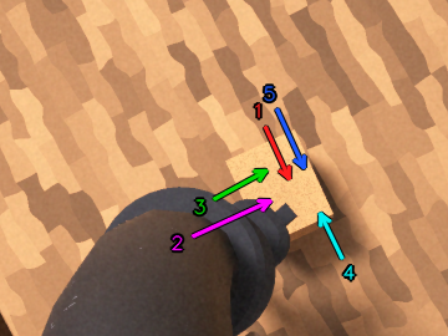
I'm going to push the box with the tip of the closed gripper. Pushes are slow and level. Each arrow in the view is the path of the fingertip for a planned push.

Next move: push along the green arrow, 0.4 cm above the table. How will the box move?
It slides, and turns clockwise by about 40° (seen from above).
